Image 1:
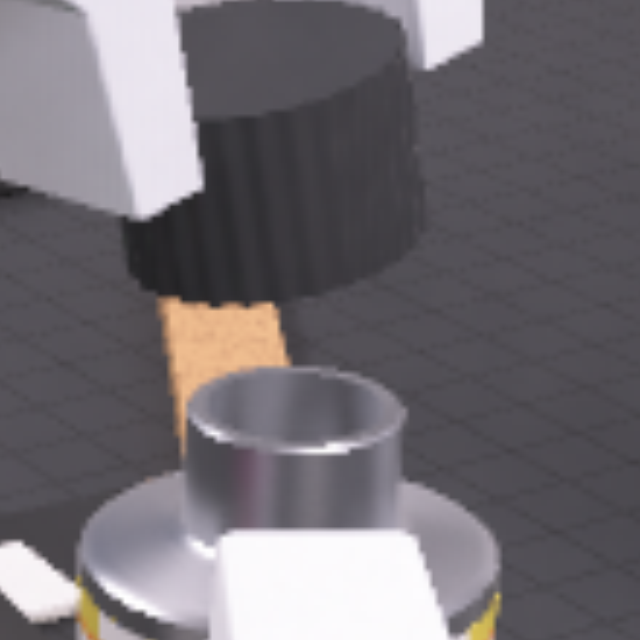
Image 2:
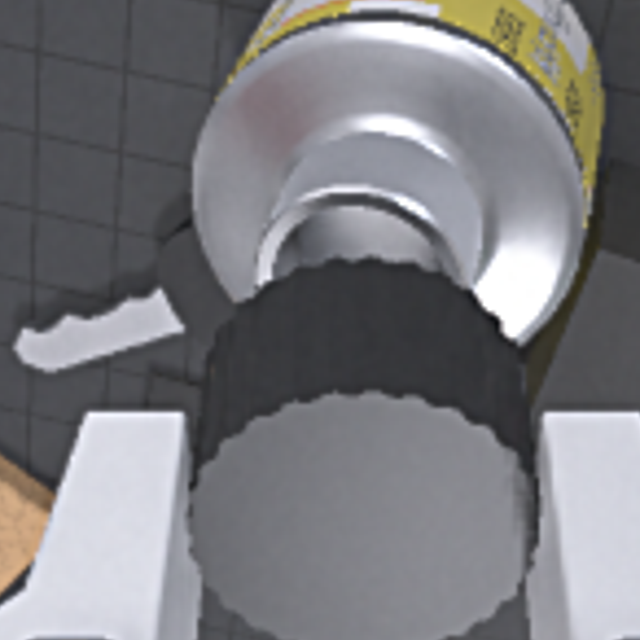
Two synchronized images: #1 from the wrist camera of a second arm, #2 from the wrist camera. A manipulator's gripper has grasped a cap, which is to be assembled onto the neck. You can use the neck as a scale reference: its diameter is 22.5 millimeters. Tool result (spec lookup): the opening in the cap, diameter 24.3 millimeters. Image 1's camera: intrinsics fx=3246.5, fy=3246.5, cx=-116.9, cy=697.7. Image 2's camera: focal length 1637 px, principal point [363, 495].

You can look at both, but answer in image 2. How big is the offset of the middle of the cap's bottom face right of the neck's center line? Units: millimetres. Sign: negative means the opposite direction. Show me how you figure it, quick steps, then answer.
Leading end at [363, 392], neck at [359, 287]
Gap along the axis ≈ 19.1 mm
Pushed straight on, it lands at [396, 290]
Its miss has a component of 36.2 px right
Scale that way ≈ 9.74 px/mm
Offset = 36.2 / 9.74 = 3.7 mm
Final answer: 3.7
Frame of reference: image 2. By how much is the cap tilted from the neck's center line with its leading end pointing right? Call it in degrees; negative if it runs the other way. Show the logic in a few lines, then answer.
Leading end at [363, 392]
10 mm back along its center line: [363, 461]
If it were straight, that would be at [344, 454]
The difference has a component of 21.1 px right
At about 11.27 px/mm, that's 21.1 / 11.27 = 1.9 mm
Its tail end leans asin(1.9 / 10) = 11° that way, so its leading end points left
Final answer: -11
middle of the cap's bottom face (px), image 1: [276, 239]
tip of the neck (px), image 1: [295, 405]
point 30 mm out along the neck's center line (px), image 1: [308, 126]
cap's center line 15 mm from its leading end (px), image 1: [255, 99]
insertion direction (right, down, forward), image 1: [0.01, 0.88, 0.47]
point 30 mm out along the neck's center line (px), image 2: [299, 455]
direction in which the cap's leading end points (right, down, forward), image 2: [0.00, -0.66, 0.75]
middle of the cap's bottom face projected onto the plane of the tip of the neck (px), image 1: [268, 415]
